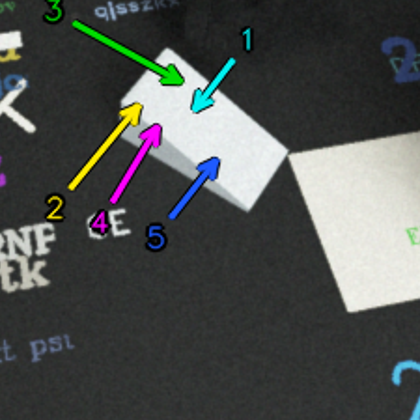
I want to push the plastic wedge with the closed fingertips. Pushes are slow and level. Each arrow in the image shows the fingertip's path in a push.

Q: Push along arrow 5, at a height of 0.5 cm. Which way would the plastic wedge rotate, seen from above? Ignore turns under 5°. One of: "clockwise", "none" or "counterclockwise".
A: counterclockwise
